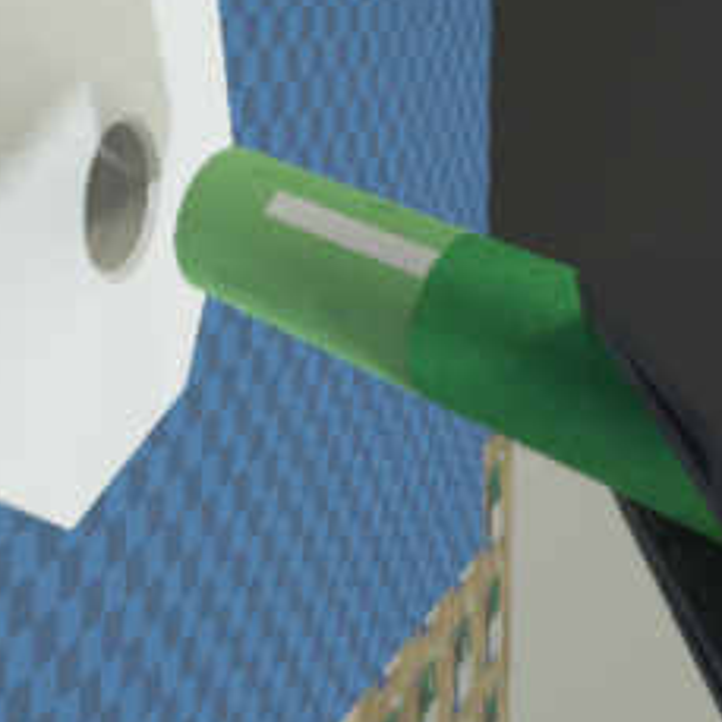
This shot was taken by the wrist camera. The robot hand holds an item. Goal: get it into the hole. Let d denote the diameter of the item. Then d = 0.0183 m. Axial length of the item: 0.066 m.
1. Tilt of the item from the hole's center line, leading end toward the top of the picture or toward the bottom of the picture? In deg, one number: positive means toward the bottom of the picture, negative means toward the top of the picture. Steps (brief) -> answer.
Leading end at x=218, y=216
30 mm back along its center line: x=453, y=316
If it were straight, that would be at x=479, y=268
The difference has a component of 52.5 px toward the bottom of the picture
At about 9.56 px/mm, that's 52.5 / 9.56 = 5.5 mm
Its back end leans asin(5.5 / 30) = 11° that way, so its leading end points toward the top of the picture
=> -11

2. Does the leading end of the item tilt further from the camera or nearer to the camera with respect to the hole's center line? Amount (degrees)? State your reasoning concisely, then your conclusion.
If it were straight, the item would be seen about 67° from end-on
It's seen about 58° from end-on
Its back end leans 67 - 58 = 9° nearer to the camera, so its leading end points further from the camera
=> 9° further

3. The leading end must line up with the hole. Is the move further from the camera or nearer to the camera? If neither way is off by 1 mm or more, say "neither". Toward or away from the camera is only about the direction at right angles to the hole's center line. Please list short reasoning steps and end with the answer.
Leading end at x=218, y=216, hole at x=123, y=198
Gap along the axis ≈ 10.6 mm
Pushed straight in, it lands at x=140, y=201
Its miss has a component of 17.0 px further from the camera
Scale that way ≈ 3.54 px/mm
Offset = 17.0 / 3.54 = 4.8 mm
=> nearer
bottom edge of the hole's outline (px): x=113, y=275
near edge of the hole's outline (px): x=89, y=192
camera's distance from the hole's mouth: 18.6 cm
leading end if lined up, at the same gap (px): x=202, y=214
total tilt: 14°
